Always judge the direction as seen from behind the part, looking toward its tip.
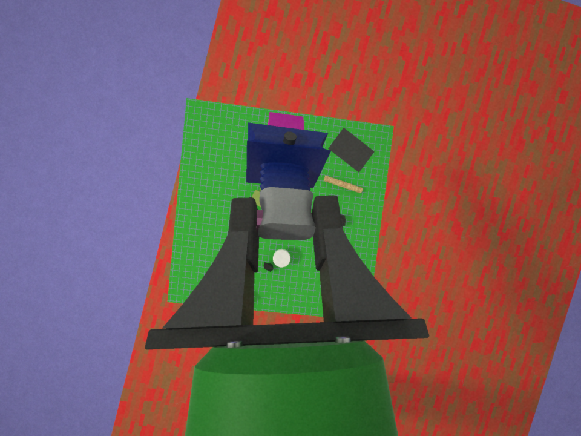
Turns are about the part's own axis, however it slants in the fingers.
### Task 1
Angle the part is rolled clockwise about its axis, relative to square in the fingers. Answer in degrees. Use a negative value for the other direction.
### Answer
10.3

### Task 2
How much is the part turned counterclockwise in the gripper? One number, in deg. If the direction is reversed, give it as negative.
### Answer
-10.3
